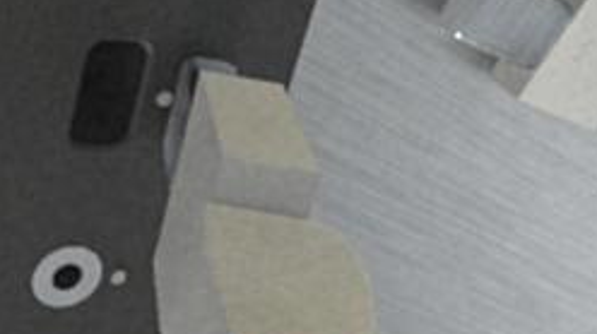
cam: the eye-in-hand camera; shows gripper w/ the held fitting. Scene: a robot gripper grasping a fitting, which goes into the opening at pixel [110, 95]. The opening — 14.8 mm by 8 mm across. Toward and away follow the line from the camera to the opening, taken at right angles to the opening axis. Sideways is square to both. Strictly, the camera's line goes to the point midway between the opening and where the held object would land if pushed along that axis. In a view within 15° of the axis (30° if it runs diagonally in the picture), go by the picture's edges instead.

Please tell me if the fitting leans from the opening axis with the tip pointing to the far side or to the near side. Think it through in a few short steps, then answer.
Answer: Tip at (199, 107)
30 mm back along its center line: (226, 223)
If it were straight, that would be at (320, 245)
The difference has a component of 60.9 px to the near side
At about 7.1 px/mm, that's 60.9 / 7.1 = 8.6 mm
Its back end leans asin(8.6 / 30) = 17° that way, so its tip points to the far side
=> far side
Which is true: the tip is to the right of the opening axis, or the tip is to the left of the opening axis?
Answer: right
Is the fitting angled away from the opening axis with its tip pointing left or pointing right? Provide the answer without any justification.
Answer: right
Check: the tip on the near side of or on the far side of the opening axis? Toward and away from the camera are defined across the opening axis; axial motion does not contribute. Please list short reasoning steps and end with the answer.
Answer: Tip at (199, 107), opening at (110, 95)
Gap along the axis ≈ 1.5 mm
Pushed straight in, it lands at (194, 102)
Its miss has a component of 57.0 px to the far side
Scale that way ≈ 6.42 px/mm
Offset = 57.0 / 6.42 = 8.9 mm
=> far side
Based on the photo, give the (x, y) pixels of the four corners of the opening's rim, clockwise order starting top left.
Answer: (92, 40), (153, 43), (126, 148), (68, 147)
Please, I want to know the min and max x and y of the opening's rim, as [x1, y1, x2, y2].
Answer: [68, 40, 153, 148]
